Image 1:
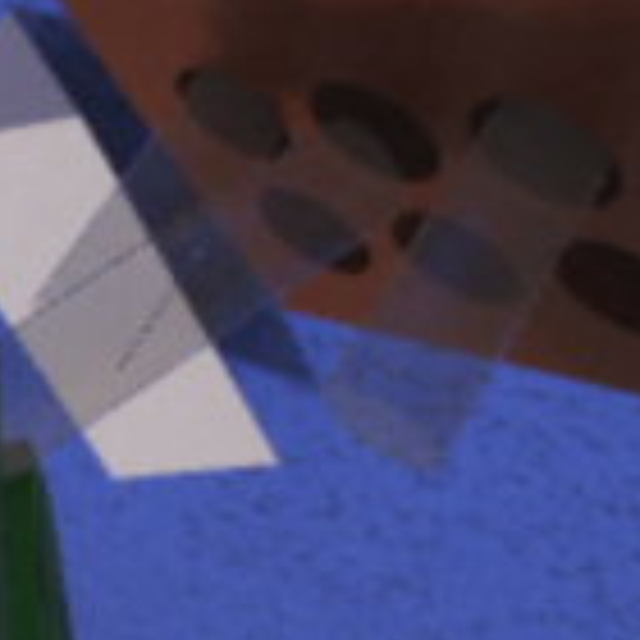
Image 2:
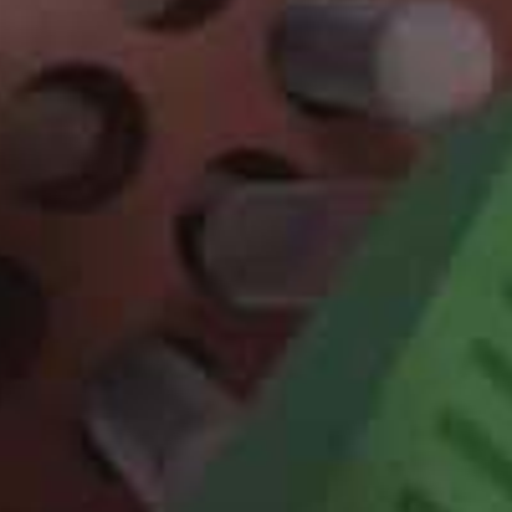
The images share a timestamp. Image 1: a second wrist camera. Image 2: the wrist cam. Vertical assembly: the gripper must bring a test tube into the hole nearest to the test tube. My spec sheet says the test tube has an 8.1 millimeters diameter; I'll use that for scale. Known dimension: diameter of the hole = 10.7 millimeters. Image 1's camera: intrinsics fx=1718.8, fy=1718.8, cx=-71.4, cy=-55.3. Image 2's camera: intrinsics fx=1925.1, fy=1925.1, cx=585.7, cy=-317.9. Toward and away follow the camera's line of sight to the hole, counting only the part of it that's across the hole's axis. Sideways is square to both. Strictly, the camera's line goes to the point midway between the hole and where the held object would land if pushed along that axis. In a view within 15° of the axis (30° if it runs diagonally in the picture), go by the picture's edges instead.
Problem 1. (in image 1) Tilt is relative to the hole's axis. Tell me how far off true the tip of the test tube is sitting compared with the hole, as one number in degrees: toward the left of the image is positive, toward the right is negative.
-20°
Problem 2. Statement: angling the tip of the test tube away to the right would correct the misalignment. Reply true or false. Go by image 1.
false
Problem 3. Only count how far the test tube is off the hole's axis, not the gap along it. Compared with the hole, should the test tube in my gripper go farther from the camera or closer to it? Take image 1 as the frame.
It should go farther from the camera.
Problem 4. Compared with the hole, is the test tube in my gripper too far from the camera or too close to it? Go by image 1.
It's too close to the camera.
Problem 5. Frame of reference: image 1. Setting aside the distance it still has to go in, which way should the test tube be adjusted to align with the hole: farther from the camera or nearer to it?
Farther
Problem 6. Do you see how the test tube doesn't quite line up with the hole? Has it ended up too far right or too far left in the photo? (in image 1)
It's ended up too far right.
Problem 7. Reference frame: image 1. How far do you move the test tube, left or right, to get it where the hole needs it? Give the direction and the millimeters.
1.0 mm left
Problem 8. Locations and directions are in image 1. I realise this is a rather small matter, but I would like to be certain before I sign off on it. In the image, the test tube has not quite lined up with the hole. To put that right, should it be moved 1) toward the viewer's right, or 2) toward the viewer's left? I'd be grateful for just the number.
2
